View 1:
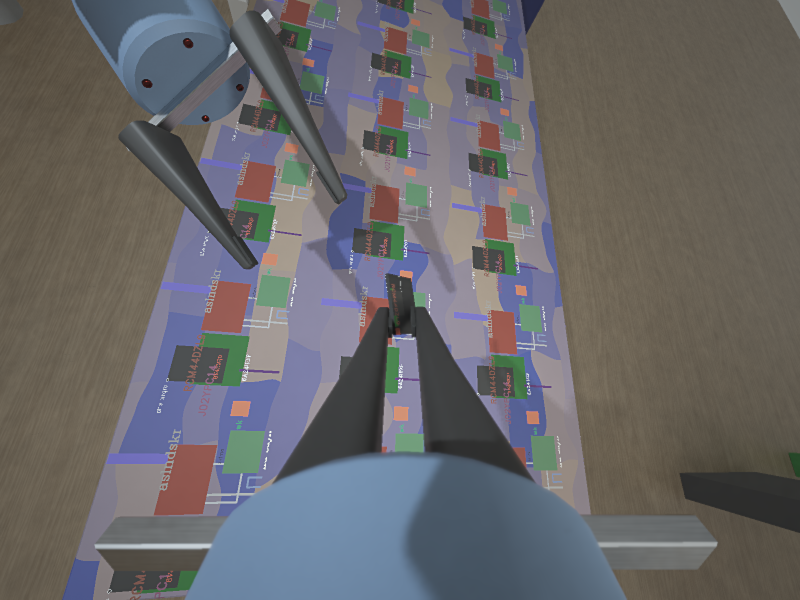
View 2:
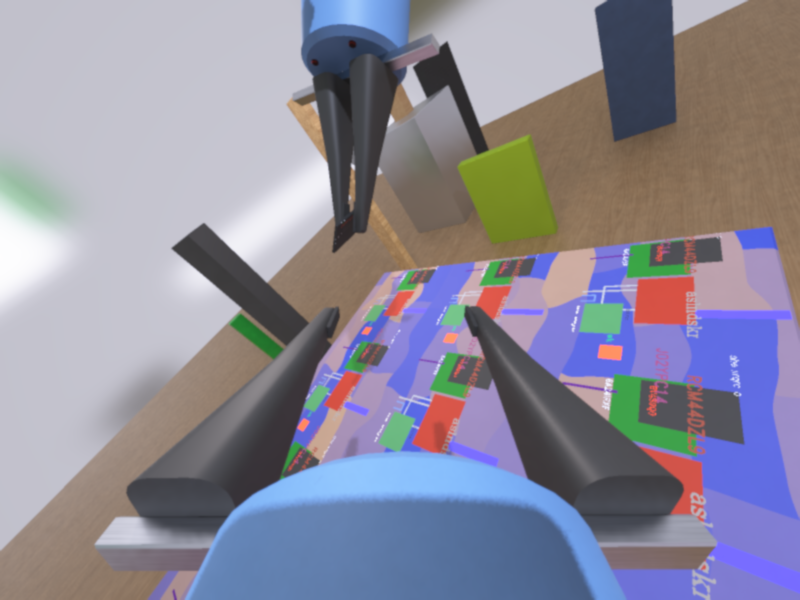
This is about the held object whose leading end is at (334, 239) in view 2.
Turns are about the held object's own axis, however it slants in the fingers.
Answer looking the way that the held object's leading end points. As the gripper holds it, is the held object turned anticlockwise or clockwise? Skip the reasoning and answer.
anticlockwise

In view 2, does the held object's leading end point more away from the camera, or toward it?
toward

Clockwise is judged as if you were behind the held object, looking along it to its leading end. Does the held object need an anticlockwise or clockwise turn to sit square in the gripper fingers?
clockwise

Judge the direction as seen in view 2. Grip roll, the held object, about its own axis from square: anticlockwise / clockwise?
clockwise
